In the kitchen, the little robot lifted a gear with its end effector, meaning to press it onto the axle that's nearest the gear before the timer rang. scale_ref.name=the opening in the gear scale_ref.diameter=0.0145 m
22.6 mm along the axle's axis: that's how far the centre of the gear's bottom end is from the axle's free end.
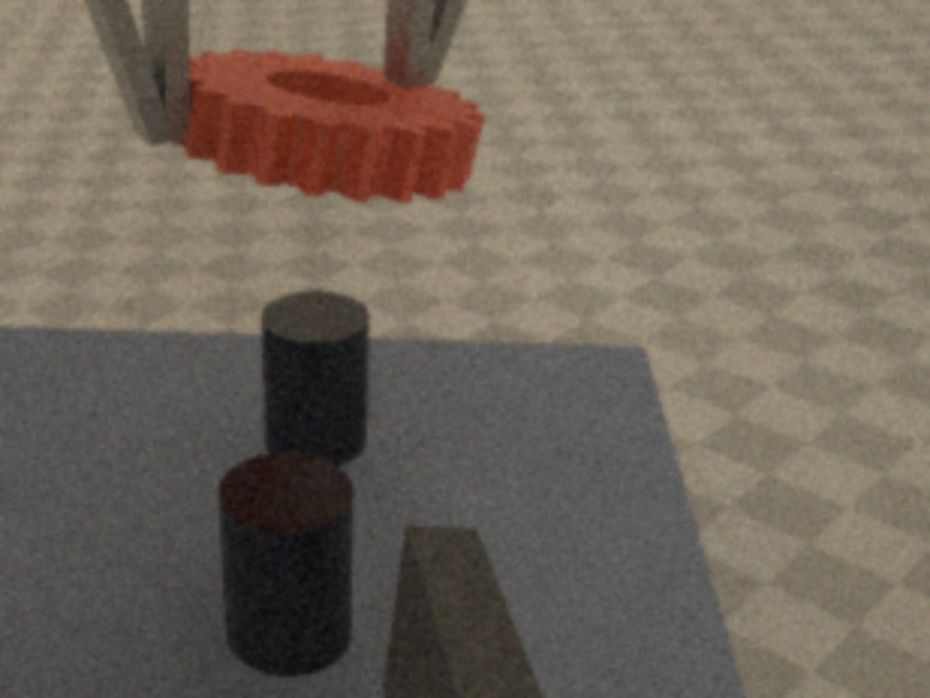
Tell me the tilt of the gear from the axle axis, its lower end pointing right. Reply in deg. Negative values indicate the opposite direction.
-10.4

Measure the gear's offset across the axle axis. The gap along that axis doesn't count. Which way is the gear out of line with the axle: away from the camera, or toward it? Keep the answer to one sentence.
It is out of line toward the camera.

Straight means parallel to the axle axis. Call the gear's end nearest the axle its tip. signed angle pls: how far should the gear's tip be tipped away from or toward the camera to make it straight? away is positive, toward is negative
+5.6°

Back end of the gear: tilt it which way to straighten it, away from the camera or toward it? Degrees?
Toward the camera, 5.6°

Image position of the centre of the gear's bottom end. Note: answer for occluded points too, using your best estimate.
(316, 151)

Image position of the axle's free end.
(314, 315)

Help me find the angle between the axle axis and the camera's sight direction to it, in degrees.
61.7°

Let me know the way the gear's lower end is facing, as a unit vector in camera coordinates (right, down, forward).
[-0.13, 0.90, 0.42]

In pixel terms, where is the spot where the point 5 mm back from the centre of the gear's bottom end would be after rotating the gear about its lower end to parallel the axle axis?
(316, 109)

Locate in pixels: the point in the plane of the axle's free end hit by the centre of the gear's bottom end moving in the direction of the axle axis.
(317, 322)
